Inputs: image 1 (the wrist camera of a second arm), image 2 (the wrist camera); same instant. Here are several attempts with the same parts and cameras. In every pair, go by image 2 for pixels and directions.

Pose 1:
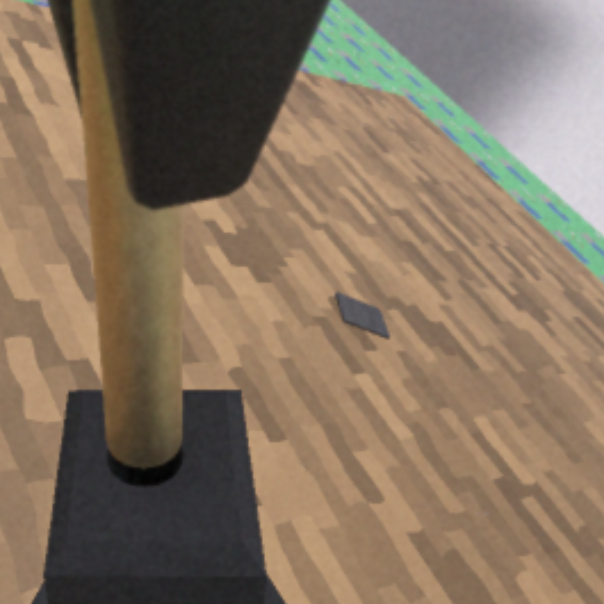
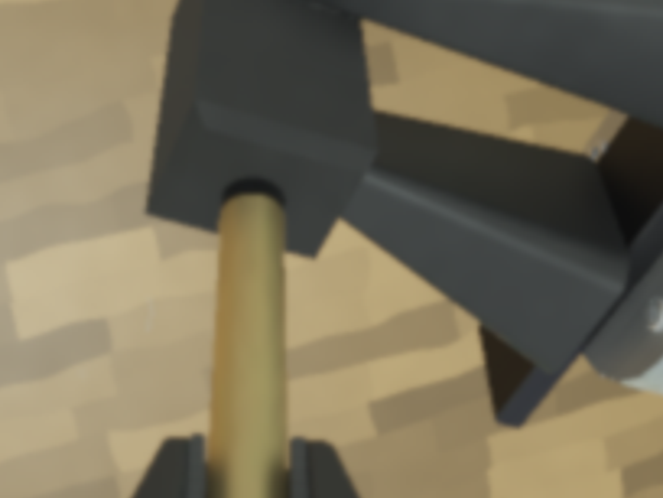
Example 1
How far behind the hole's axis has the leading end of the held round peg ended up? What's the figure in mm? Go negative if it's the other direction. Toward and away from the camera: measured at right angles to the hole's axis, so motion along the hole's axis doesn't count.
0.0
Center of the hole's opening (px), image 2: (252, 201)
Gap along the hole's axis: 2.9 mm

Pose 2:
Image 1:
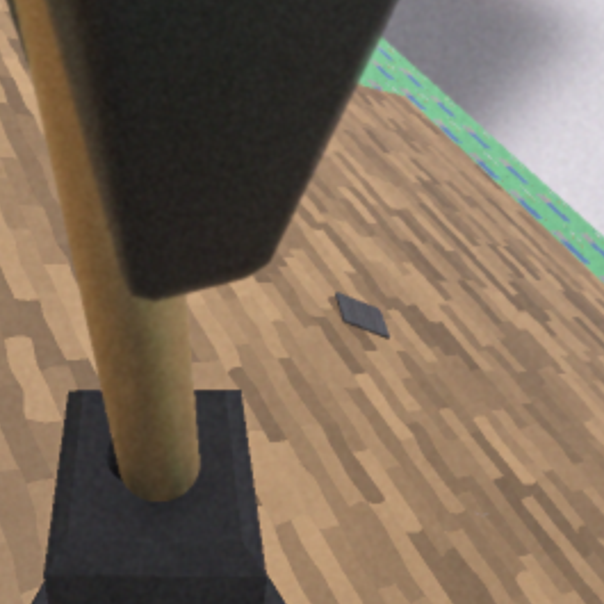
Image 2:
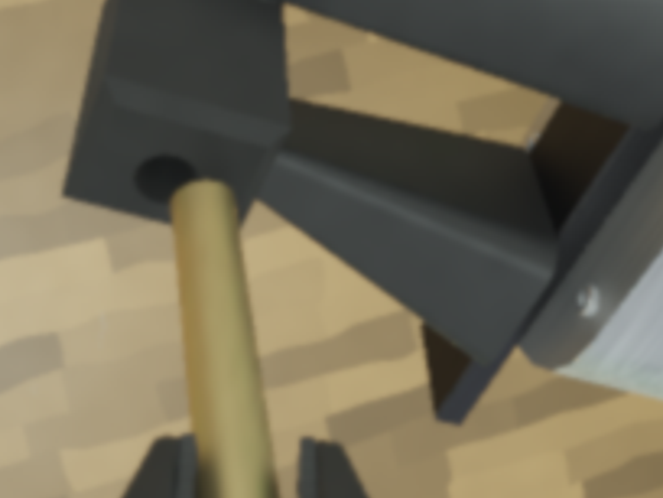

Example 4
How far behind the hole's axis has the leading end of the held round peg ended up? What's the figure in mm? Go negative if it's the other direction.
-0.4
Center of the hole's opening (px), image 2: (166, 180)
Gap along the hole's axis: 4.2 mm

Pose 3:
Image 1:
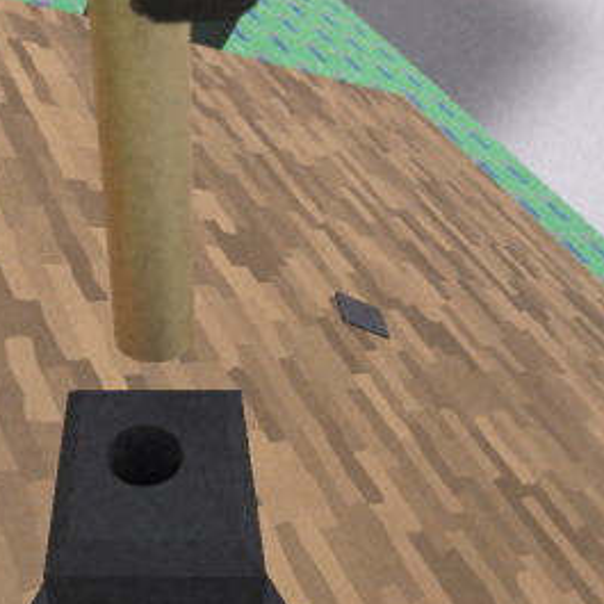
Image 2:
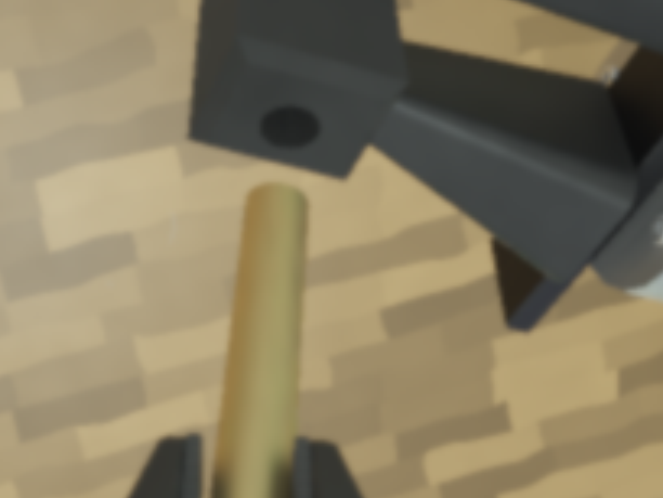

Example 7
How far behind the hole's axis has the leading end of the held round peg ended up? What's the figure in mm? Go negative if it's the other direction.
-2.2
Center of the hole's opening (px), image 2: (289, 127)
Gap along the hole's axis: 15.3 mm

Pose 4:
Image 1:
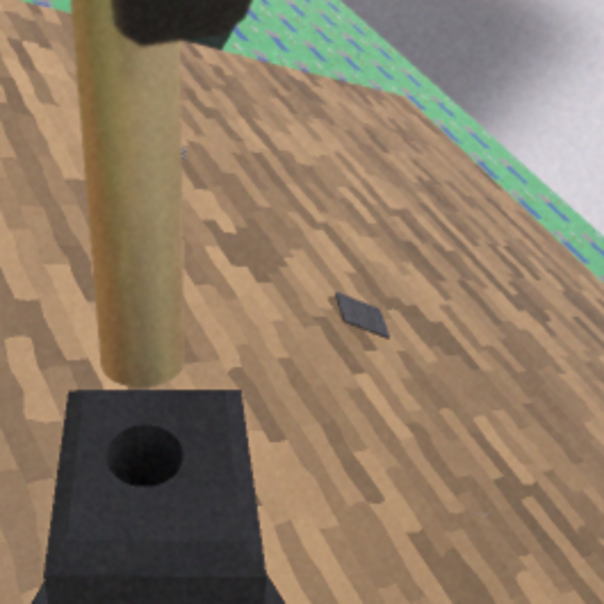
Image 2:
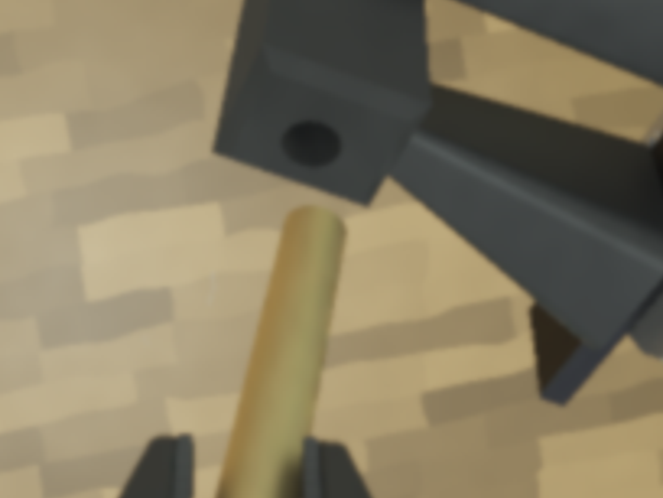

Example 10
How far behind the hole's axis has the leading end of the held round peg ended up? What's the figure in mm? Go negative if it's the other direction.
0.3
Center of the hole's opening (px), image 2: (311, 144)
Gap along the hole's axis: 15.7 mm
